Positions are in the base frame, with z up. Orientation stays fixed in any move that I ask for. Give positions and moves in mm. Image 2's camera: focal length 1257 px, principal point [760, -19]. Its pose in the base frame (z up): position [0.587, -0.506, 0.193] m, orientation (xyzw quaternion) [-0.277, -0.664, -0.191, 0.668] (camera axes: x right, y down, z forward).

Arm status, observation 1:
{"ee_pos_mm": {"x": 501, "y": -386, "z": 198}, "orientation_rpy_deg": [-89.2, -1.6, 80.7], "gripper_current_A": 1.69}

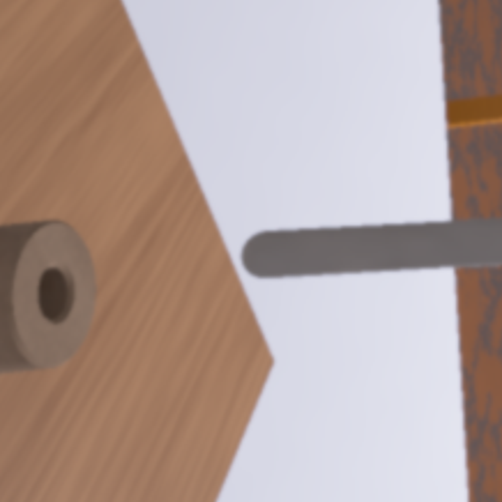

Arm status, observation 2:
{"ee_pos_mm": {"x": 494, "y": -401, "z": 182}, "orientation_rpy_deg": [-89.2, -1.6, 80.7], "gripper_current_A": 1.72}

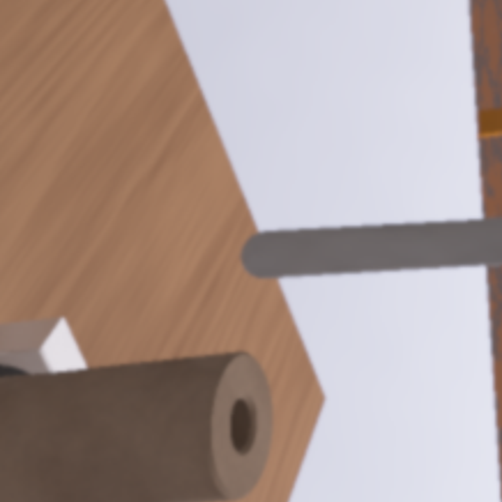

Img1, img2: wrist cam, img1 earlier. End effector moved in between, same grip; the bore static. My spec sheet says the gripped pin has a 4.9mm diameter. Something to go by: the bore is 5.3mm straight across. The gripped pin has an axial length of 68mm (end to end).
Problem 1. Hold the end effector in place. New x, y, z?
{"x": 494, "y": -401, "z": 182}
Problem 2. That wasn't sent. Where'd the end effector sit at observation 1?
{"x": 501, "y": -386, "z": 198}
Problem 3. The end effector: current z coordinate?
182 mm
